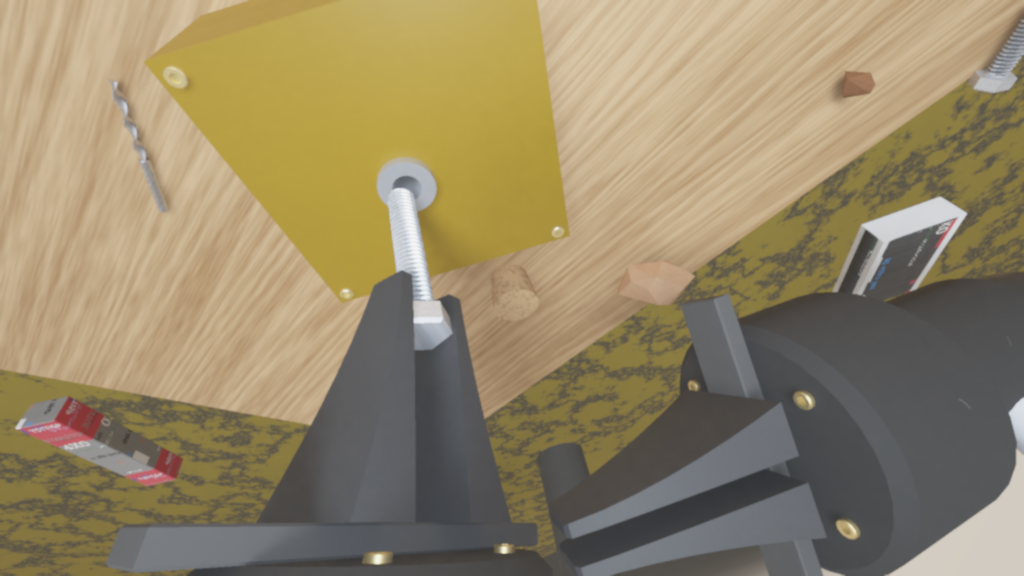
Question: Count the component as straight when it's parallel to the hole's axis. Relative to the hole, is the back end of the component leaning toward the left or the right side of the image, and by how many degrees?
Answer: Toward the right side, 4.9 degrees
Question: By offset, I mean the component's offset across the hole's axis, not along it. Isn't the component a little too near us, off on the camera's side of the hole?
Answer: No
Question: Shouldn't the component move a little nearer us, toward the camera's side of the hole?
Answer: Yes
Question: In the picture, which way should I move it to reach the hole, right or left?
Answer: right
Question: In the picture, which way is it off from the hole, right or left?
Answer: left
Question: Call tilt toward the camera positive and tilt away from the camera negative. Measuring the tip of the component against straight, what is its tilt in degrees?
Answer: +4.2°
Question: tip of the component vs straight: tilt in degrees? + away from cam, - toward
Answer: -4.2°
